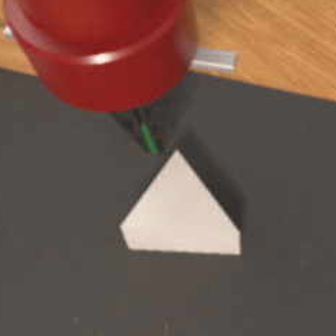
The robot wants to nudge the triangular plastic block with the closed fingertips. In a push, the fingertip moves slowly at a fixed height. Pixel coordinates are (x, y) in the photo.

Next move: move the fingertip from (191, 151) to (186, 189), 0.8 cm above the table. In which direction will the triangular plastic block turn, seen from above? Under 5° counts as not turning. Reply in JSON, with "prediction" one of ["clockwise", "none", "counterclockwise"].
{"prediction": "counterclockwise"}
